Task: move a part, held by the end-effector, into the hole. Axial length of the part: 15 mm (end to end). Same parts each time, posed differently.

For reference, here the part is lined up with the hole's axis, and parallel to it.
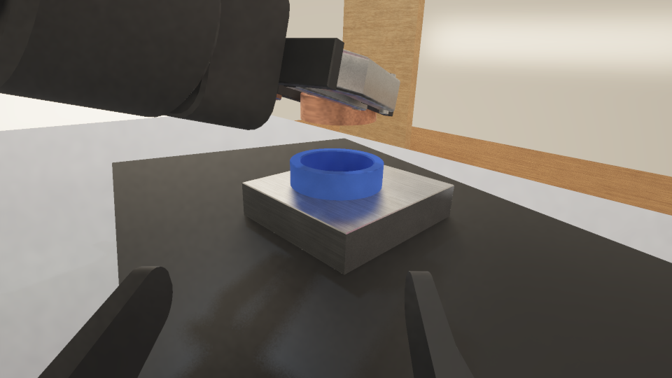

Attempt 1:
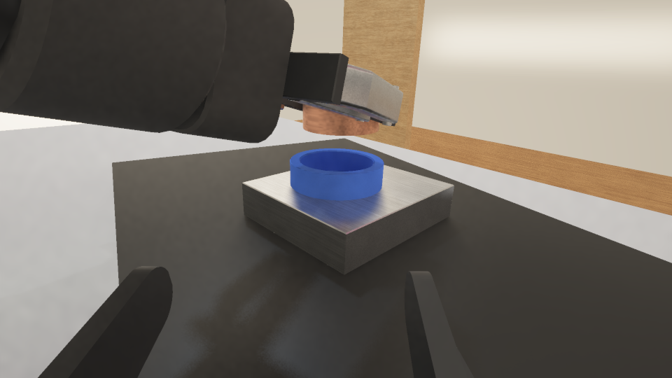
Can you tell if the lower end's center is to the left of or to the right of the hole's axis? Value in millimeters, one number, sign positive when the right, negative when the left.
1.7
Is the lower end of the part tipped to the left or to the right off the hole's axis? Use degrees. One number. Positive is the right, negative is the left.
0.4
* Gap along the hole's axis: 20.7 mm

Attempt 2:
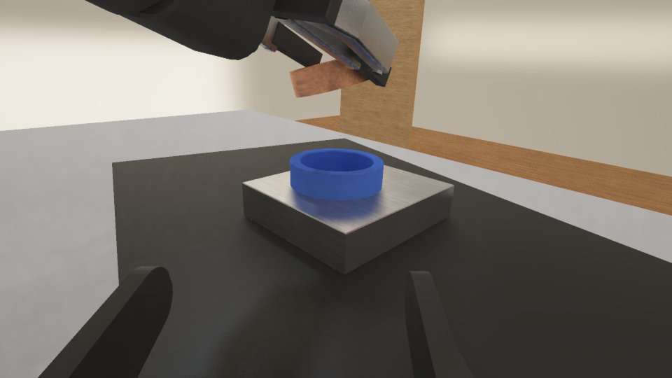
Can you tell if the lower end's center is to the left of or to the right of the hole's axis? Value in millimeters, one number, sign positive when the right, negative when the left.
-3.2
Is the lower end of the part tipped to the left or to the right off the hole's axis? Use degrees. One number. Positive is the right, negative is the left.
15.5
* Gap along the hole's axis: 44.8 mm

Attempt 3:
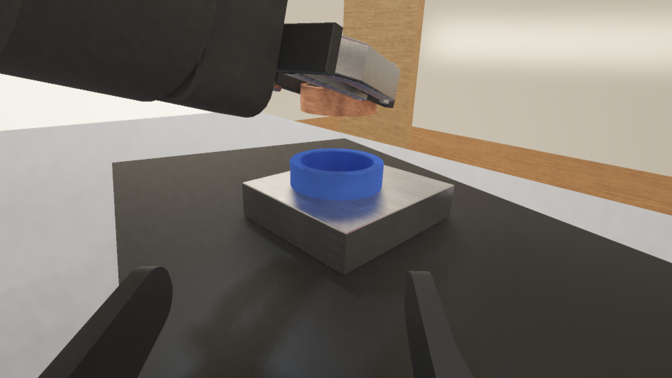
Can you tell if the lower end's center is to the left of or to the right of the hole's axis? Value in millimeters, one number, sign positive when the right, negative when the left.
0.0
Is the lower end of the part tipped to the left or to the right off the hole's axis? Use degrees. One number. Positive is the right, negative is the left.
-0.1
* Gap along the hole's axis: 31.1 mm

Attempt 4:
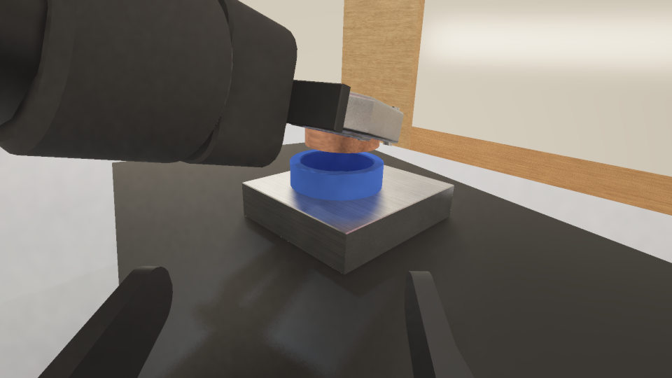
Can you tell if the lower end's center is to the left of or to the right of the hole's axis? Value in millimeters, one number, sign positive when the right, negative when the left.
2.9
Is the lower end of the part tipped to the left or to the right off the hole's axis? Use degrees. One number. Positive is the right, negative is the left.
0.0
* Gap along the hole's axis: 11.1 mm

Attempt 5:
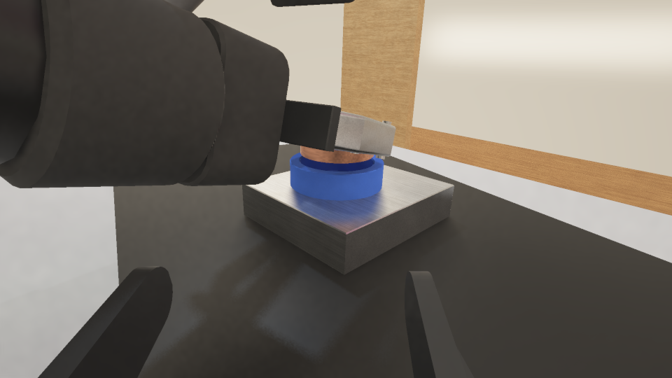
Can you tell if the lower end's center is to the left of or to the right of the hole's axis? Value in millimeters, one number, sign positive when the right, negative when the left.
0.0
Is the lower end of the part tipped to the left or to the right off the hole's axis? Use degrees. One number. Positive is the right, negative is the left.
0.0
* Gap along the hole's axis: 4.5 mm
